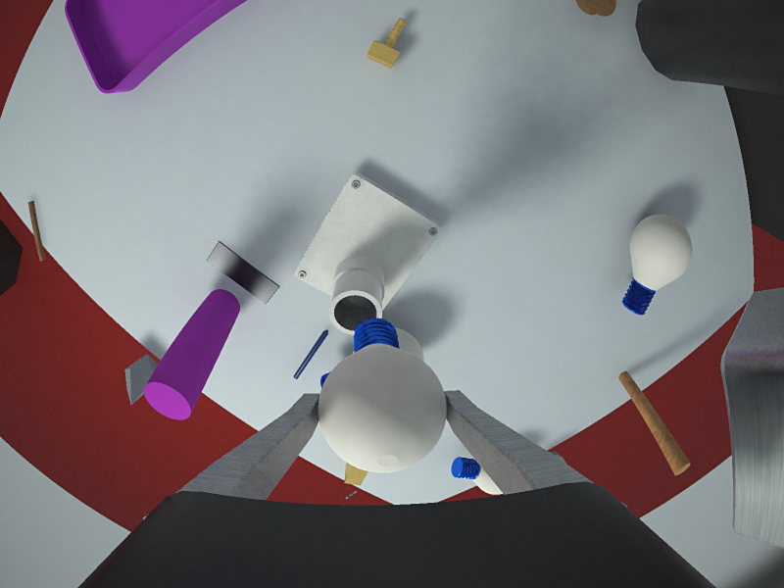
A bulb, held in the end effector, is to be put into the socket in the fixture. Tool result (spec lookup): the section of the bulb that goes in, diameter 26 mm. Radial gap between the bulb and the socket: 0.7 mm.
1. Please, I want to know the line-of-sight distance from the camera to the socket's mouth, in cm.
22.4 cm
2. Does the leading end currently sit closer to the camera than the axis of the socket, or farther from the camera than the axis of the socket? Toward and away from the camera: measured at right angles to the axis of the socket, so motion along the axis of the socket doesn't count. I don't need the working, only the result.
farther
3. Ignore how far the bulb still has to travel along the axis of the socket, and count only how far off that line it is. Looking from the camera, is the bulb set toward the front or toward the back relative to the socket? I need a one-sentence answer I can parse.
It is set toward the back.
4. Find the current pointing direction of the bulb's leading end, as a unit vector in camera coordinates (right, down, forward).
[-0.09, -0.47, 0.88]
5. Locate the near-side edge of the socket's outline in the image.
(355, 295)
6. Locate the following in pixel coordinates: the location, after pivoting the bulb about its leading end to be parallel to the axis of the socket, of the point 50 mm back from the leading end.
(375, 398)
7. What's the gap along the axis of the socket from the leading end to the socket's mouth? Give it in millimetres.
19.6 mm
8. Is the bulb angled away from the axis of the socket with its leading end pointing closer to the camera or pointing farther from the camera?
farther
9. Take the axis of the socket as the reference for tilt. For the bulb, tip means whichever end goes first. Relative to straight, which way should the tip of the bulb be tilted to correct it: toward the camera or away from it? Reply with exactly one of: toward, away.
toward
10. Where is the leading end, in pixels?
(375, 335)
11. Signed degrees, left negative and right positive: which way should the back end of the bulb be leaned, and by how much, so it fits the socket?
-3°
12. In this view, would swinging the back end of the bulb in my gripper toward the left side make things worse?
No
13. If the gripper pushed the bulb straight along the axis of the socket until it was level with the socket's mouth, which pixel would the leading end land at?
(375, 316)
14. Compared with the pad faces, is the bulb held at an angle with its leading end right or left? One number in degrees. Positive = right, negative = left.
-3
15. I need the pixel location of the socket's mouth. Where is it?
(355, 313)
